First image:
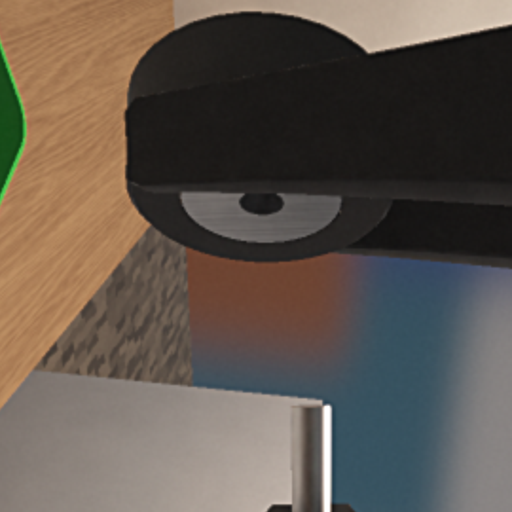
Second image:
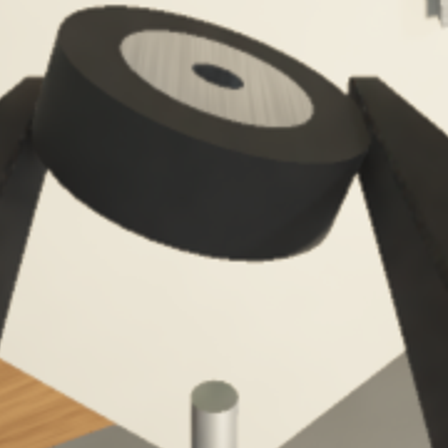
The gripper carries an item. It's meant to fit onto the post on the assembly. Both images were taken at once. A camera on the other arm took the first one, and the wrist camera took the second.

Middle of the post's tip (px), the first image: (310, 406)
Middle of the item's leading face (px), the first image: (261, 203)
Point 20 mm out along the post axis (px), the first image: (310, 254)
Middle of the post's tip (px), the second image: (214, 396)
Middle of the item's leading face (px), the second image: (182, 171)
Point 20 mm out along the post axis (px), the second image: (215, 247)
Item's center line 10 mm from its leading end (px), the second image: (212, 89)
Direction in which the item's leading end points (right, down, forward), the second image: [-0.32, 0.86, 0.39]
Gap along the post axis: 25.8 mm
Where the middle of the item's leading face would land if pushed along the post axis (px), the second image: (184, 361)
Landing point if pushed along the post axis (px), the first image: (264, 407)

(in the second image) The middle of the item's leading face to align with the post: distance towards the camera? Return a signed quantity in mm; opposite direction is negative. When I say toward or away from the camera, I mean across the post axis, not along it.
6.1

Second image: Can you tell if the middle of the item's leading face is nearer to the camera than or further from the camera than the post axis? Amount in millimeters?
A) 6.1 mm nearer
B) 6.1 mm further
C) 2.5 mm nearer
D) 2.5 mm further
B

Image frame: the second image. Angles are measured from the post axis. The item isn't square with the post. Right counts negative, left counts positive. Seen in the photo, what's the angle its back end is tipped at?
-19°

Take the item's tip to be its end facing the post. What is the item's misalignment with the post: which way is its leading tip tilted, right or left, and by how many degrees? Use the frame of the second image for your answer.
Left, 19 degrees

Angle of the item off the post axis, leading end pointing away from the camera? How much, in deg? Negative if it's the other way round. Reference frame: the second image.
-1
